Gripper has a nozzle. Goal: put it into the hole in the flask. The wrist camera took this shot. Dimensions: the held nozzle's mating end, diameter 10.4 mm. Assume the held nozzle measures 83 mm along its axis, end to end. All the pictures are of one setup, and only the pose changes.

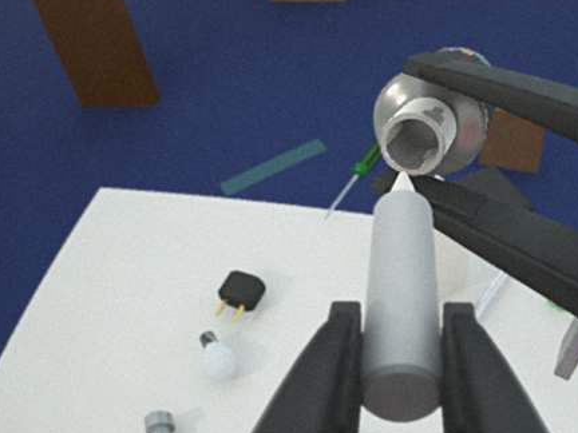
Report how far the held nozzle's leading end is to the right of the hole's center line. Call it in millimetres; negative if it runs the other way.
-2
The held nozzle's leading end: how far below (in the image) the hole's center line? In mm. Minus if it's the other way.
8
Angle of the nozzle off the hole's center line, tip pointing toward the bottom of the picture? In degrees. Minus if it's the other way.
-7
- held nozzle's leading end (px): (403, 175)
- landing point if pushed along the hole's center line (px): (406, 170)

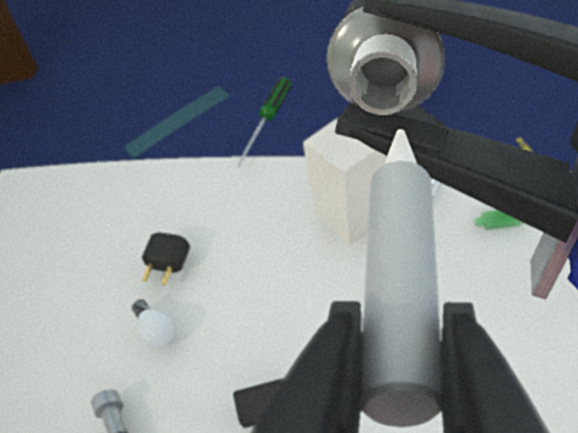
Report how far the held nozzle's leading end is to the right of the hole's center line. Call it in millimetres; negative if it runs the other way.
6
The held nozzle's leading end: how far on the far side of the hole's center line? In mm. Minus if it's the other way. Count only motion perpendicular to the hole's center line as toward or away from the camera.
11
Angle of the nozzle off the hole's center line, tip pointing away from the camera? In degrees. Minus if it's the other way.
-11
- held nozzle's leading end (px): (400, 132)
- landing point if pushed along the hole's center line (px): (400, 120)
